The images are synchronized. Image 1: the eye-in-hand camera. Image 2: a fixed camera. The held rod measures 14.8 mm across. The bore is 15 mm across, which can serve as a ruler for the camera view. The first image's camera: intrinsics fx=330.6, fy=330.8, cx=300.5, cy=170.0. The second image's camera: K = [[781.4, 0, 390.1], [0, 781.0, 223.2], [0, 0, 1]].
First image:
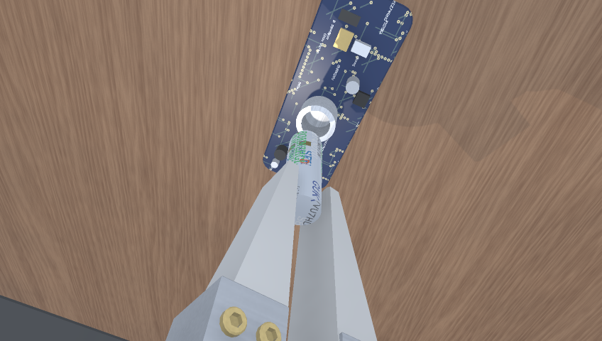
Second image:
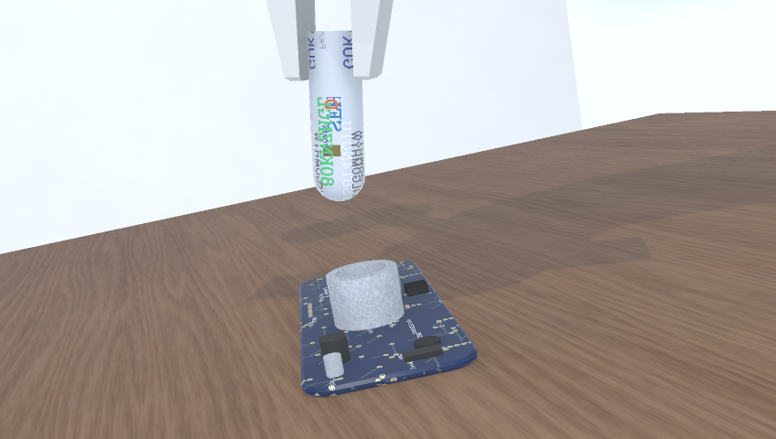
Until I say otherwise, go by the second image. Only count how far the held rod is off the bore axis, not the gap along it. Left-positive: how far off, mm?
2 mm
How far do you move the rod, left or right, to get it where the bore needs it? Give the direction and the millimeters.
2 mm right
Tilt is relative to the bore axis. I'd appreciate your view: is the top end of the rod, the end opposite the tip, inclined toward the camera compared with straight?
Yes
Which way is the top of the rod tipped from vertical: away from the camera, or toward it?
toward
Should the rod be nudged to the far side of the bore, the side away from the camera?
No
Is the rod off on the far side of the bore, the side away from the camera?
Yes
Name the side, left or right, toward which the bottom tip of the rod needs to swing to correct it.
right
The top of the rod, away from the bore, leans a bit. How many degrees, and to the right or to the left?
8° to the right
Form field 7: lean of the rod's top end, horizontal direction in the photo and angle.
Right, 8°
